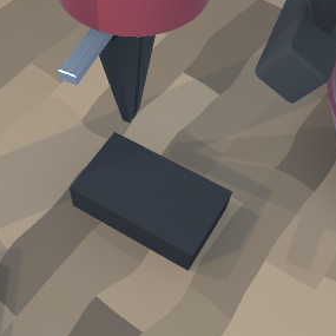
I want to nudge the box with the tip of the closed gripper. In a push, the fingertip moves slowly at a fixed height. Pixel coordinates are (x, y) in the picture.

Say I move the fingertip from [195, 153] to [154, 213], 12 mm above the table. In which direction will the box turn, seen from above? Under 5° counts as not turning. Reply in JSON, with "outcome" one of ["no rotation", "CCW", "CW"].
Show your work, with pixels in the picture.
In the picture, it goes mostly down.
The center of mass is at [149, 198].
The push's line passes right of the center of mass.
Pushing down, right of the center of mass, turns it clockwise.
Answer: {"outcome": "CW"}
